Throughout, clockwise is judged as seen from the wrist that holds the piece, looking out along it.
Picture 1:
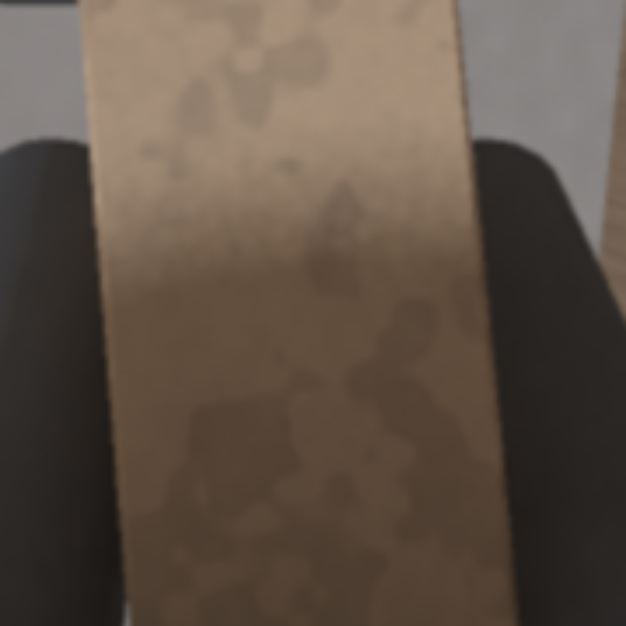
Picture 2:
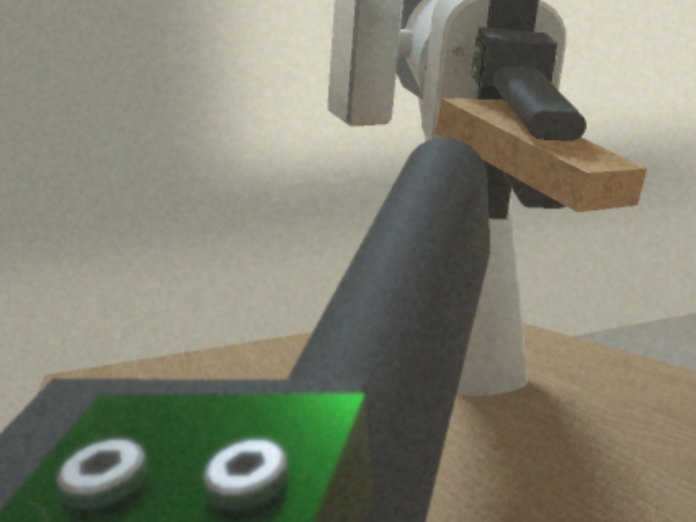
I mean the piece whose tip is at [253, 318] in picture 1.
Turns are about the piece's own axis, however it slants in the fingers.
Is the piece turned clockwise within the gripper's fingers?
No
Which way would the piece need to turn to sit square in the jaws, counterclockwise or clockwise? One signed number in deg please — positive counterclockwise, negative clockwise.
-5
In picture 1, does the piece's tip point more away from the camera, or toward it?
Away
